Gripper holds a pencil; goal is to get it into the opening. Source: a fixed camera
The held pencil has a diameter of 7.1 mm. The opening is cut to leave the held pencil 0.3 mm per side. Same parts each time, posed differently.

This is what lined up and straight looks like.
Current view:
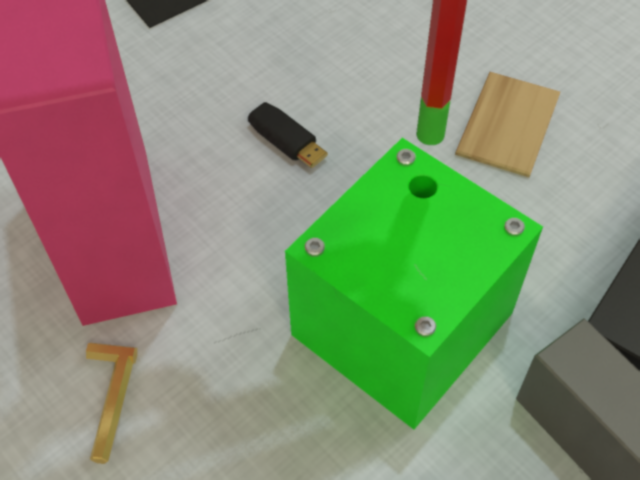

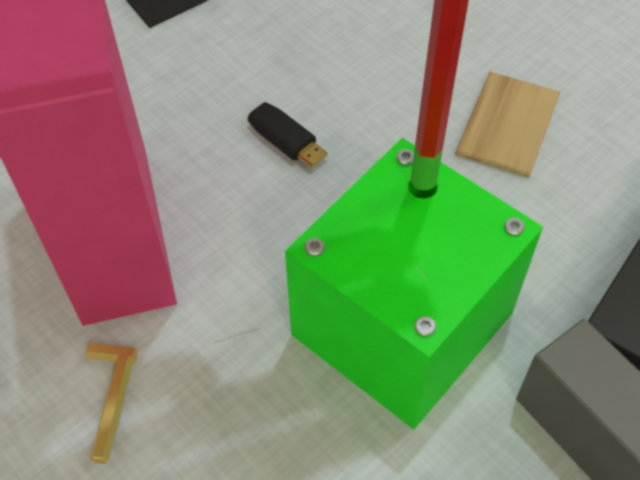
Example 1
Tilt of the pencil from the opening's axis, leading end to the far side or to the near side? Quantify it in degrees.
1° to the far side

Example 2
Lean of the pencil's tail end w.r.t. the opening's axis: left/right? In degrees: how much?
0°

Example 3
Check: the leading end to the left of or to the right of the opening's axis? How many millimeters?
0.0 mm
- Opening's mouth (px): (422, 186)
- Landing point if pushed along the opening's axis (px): (422, 186)
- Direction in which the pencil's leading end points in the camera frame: [0.01, 0.53, 0.85]

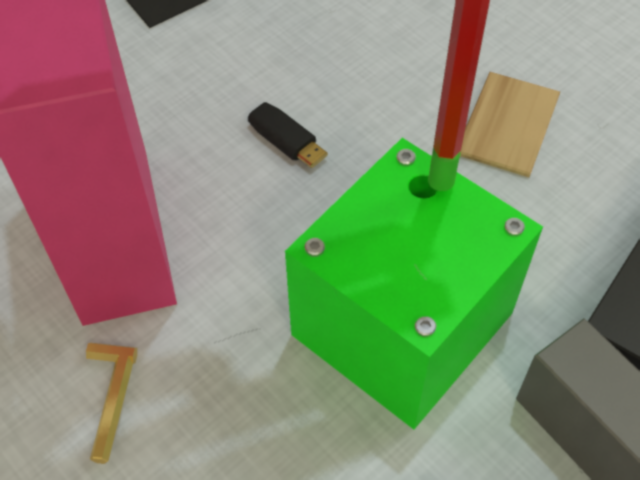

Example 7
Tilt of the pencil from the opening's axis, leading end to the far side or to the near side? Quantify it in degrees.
0°

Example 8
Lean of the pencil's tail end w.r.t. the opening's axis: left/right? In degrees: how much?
0°

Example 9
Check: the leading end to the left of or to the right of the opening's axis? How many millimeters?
4.6 mm right
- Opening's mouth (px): (422, 186)
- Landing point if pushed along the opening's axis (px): (440, 186)
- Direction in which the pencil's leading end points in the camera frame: [0.02, 0.53, 0.84]

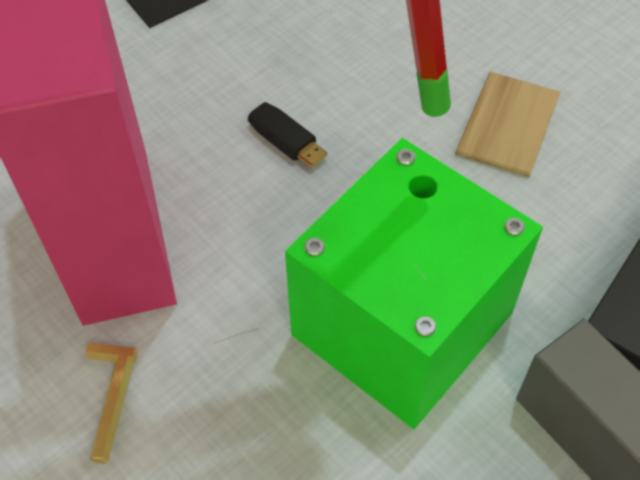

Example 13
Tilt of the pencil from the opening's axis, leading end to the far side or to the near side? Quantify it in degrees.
5° to the far side

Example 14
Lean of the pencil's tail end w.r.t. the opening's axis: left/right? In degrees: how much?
10° left

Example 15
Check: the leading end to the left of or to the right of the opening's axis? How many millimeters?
0.5 mm right
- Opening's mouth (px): (422, 186)
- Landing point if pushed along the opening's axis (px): (425, 182)
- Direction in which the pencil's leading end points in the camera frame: [0.20, 0.48, 0.86]

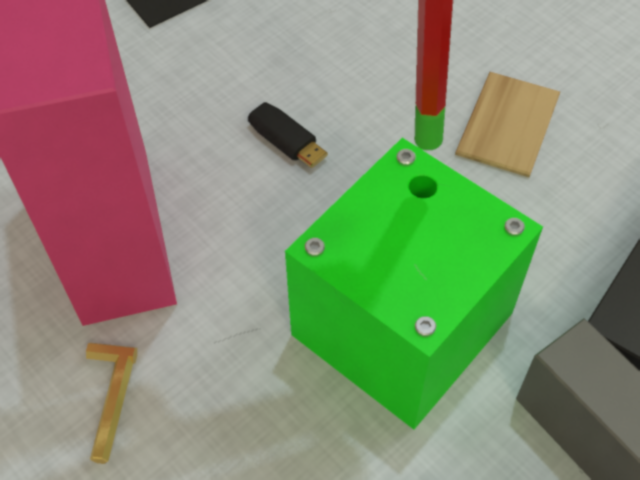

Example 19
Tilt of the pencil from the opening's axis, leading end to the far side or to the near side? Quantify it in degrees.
4° to the far side

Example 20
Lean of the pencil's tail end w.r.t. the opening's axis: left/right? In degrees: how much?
3° left

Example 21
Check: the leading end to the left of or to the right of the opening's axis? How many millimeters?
0.2 mm left
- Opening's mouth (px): (422, 186)
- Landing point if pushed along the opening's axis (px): (421, 190)
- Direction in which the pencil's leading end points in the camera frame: [0.08, 0.49, 0.87]

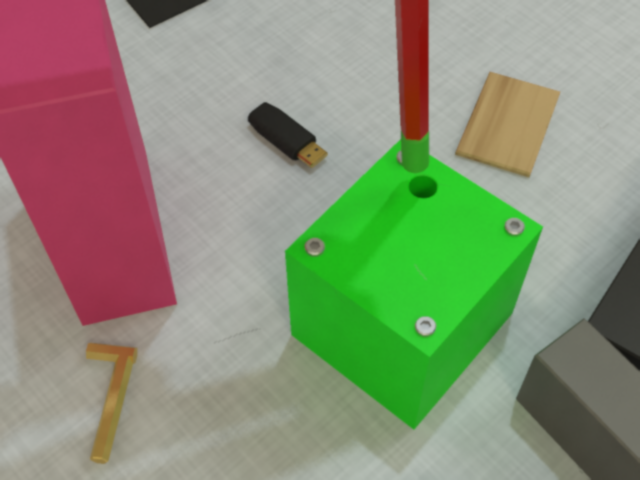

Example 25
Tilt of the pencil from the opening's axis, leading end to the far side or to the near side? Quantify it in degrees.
2° to the far side

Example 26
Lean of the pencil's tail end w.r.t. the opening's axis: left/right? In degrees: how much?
5° left

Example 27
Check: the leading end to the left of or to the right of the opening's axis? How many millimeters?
2.7 mm left
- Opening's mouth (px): (422, 186)
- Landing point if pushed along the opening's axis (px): (413, 183)
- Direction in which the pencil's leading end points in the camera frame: [0.11, 0.51, 0.85]

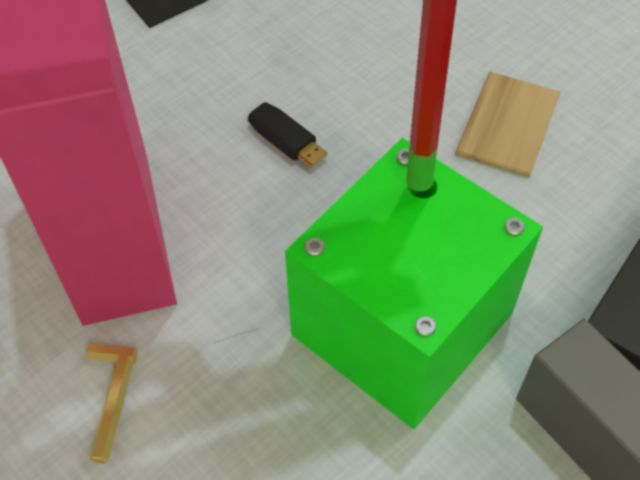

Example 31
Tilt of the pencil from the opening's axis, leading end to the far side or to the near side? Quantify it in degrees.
2° to the near side

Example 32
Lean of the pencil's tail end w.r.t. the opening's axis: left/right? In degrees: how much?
1° left

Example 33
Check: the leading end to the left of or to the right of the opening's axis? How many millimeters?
1.0 mm left
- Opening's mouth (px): (422, 186)
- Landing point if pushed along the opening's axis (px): (418, 190)
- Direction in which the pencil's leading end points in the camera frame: [0.03, 0.56, 0.83]
